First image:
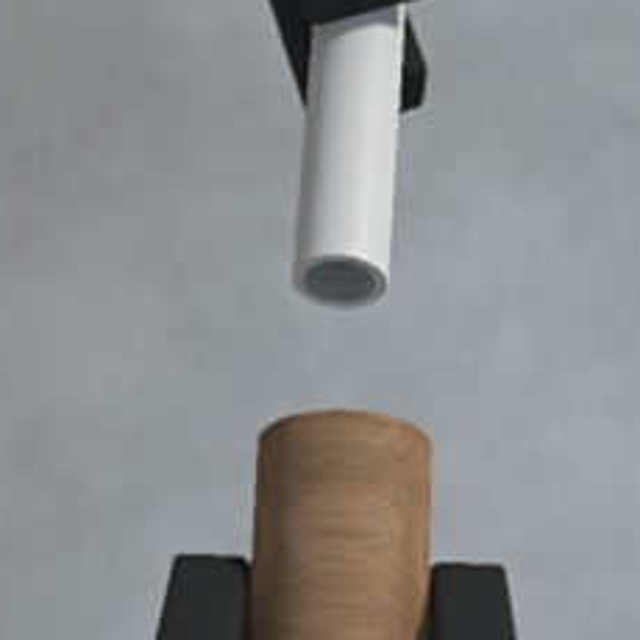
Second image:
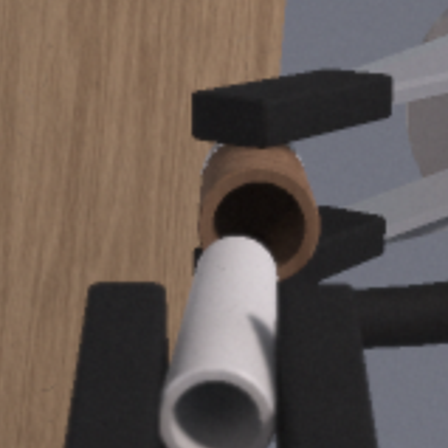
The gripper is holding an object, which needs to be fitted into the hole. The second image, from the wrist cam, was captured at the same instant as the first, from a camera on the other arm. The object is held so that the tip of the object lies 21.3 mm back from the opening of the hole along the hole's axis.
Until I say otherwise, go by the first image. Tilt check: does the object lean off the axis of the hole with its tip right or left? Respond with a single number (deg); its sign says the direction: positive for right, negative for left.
-1.7
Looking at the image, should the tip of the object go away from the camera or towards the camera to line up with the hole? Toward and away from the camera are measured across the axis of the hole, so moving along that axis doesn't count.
Towards
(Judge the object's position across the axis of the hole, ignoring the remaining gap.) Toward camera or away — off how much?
4 mm away from the camera.
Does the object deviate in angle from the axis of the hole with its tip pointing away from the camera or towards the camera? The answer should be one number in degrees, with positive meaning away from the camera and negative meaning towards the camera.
-2.8
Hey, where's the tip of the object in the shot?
(339, 282)
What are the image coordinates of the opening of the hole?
(344, 443)
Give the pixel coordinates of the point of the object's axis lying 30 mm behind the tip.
(355, 66)
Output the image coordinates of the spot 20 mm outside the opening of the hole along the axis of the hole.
(351, 276)
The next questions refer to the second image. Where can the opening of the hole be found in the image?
(258, 227)
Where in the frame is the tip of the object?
(236, 276)
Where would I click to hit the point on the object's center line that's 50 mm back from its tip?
(216, 414)
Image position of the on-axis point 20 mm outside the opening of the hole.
(263, 264)
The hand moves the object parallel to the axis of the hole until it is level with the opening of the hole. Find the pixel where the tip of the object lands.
(234, 236)
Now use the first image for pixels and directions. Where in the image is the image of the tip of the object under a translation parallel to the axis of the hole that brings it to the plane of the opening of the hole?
(332, 454)
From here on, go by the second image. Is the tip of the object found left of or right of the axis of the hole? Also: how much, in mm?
Left, 4 mm
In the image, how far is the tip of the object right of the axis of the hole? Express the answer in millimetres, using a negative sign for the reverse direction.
-4
